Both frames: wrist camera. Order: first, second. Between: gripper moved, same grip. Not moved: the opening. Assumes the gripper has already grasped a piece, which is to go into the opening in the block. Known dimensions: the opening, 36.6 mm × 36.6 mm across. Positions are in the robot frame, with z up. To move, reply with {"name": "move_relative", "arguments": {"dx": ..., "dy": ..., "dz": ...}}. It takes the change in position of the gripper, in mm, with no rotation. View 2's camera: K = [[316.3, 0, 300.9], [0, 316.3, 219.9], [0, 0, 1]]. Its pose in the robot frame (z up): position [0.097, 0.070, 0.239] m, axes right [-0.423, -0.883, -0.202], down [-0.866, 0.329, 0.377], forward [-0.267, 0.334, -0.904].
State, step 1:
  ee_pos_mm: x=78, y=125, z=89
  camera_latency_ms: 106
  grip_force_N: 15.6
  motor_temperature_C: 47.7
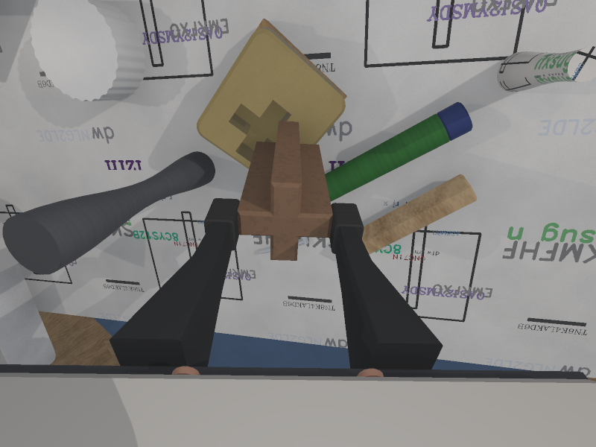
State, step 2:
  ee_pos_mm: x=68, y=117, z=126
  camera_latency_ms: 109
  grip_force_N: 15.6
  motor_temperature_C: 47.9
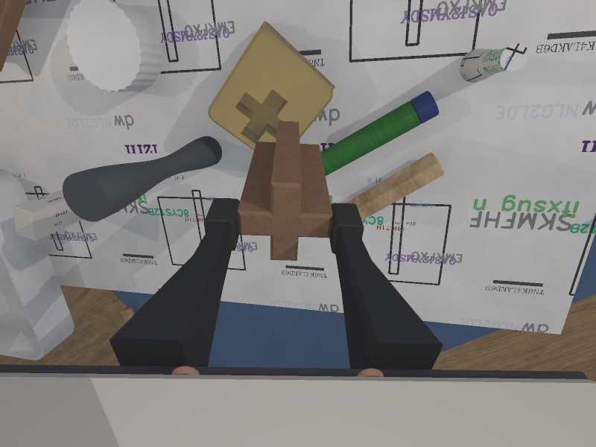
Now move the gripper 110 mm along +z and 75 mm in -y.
{"name": "move_relative", "arguments": {"dx": 0, "dy": -75, "dz": 110}}
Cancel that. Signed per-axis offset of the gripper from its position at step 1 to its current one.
x=-10, y=-8, z=37
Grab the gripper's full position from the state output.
x=68, y=117, z=126
